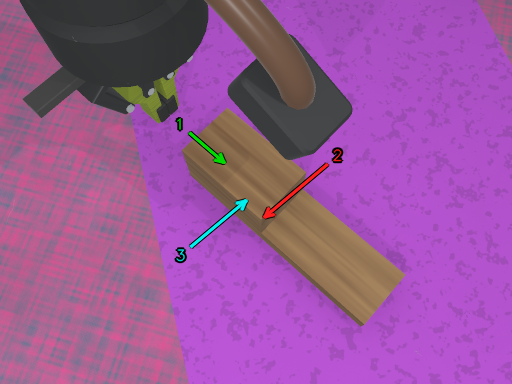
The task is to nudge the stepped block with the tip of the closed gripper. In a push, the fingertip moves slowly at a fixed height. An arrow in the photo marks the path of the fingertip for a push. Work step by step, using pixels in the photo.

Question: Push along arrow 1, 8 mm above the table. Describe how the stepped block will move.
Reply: Center of mass: (268, 196)
Path: (190, 133) to (223, 162)
The line of the push goes through the center of mass.
That leaves almost no lever to turn it.
Answer: It slides along with almost no turn.
